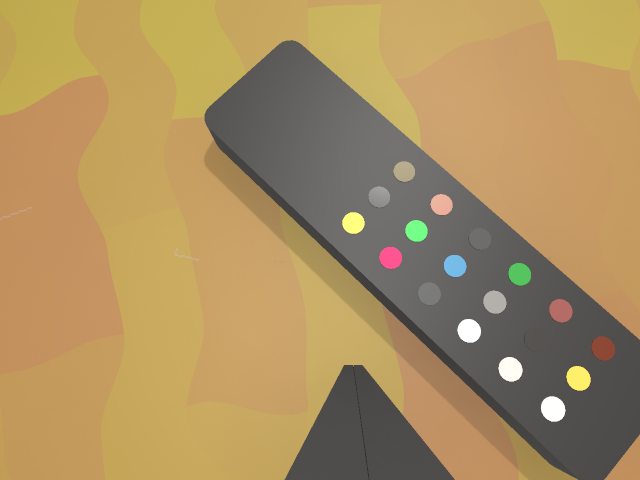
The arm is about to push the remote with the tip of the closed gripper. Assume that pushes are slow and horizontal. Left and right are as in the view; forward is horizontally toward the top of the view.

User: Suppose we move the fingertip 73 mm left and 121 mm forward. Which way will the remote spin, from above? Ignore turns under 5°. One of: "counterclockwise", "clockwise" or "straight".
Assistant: straight
